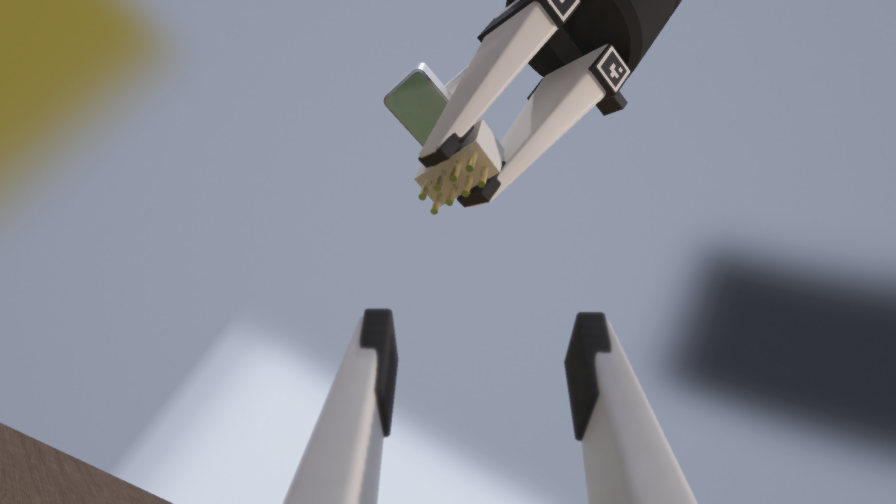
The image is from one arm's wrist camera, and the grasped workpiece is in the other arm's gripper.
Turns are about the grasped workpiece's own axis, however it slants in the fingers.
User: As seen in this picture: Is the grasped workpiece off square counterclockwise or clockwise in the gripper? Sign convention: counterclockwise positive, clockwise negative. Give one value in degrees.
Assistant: -5

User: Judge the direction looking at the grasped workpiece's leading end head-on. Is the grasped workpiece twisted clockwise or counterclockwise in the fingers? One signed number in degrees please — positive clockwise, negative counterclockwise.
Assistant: +5

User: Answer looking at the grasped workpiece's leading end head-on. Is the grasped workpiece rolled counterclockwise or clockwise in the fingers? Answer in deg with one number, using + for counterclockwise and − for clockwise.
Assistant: -5
